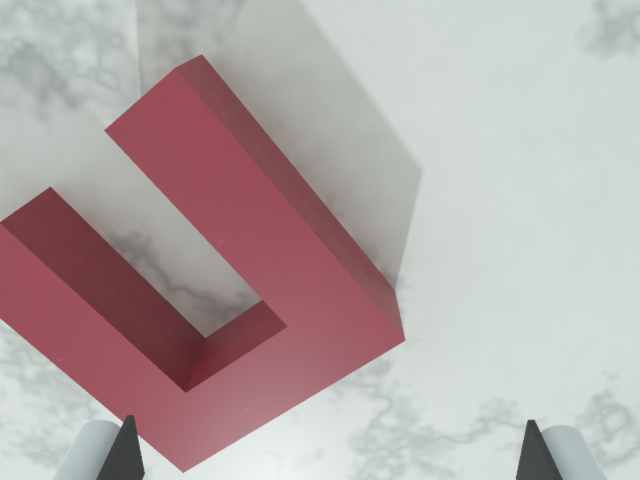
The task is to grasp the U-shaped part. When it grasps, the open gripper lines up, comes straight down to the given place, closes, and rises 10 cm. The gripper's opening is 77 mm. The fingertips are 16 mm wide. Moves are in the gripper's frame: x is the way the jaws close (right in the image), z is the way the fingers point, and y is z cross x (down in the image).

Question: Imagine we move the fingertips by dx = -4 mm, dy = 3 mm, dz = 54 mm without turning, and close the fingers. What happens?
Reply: The fingers miss it, and close on air.

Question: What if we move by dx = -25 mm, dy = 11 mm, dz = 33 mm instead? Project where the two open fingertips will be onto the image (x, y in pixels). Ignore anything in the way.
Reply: [91, 381] and [379, 384]

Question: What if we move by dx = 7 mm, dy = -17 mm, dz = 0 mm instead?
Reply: [162, 376] and [571, 380]

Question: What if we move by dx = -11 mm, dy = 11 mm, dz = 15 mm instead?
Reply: [120, 432] and [446, 436]

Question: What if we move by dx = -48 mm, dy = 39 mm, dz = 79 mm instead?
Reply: [95, 358] and [304, 360]
